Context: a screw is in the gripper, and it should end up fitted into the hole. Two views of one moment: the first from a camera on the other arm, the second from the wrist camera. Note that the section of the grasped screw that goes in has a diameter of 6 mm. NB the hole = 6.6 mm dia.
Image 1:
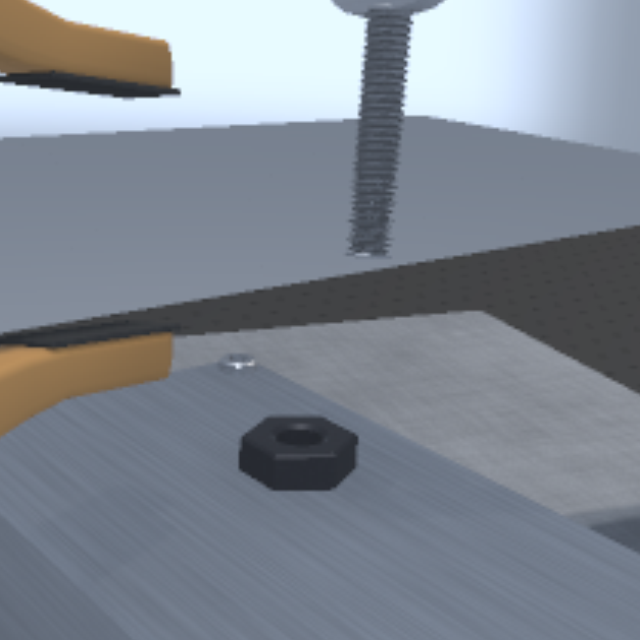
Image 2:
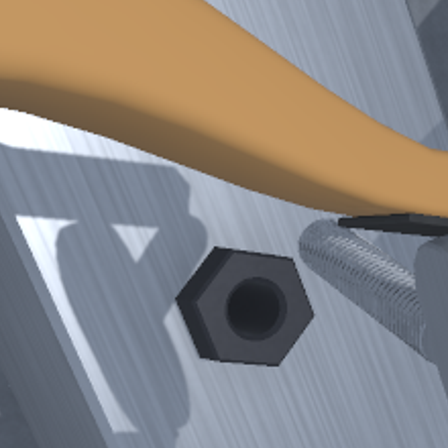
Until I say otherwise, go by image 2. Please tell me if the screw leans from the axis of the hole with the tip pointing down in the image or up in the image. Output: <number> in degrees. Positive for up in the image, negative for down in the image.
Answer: +13
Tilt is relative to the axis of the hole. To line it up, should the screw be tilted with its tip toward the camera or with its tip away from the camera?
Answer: Tilt it 4° with its tip toward the camera.
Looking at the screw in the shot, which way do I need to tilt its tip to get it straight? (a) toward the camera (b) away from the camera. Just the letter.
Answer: a
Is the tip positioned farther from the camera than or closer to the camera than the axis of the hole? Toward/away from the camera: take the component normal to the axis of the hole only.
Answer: Closer
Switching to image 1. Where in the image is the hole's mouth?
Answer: [299, 434]
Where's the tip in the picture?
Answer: [367, 257]
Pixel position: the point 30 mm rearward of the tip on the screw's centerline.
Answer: [389, 18]
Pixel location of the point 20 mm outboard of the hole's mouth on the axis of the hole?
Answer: [306, 290]
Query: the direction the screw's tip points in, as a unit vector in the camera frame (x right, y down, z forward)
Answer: [-0.09, 0.99, -0.05]
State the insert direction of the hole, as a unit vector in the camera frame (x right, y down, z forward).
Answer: [-0.05, 0.98, 0.20]
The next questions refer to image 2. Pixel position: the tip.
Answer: [324, 244]
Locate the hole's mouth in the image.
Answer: [256, 309]
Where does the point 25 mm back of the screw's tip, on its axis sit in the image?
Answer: [421, 316]
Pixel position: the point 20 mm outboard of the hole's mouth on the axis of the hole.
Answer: [337, 324]
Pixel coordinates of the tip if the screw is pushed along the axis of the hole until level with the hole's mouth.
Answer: [215, 231]
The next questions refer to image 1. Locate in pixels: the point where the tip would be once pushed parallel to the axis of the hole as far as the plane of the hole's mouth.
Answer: [356, 459]
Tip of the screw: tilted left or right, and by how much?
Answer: Left by 2°
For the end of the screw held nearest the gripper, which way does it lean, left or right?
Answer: right
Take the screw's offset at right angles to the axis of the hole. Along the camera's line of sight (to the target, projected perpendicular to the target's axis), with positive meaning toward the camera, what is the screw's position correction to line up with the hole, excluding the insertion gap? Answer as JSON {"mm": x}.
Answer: {"mm": -7.6}
